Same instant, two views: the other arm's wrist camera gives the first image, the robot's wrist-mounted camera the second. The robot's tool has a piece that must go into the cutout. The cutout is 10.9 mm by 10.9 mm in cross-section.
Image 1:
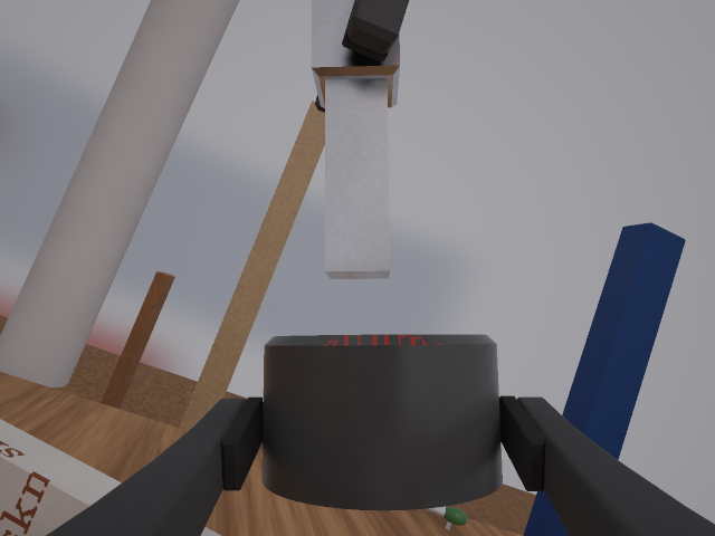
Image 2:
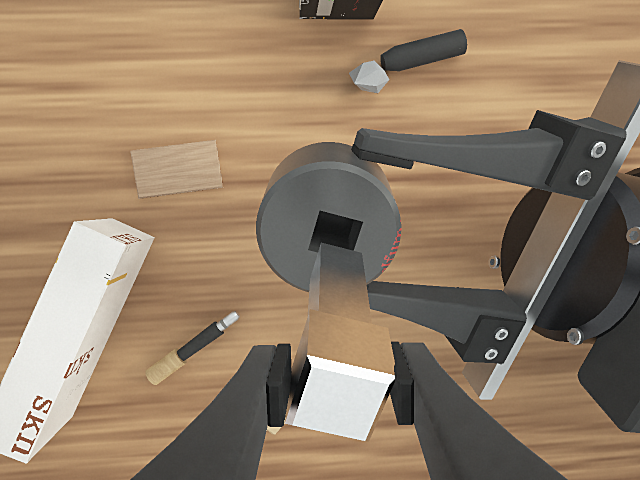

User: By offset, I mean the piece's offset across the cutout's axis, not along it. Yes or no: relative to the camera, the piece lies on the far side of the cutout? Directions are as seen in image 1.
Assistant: No
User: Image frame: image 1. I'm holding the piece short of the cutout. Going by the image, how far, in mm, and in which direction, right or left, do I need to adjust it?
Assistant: 3.2 mm, right
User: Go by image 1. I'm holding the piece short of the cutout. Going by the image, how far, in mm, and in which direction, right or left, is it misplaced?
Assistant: 3.2 mm, left
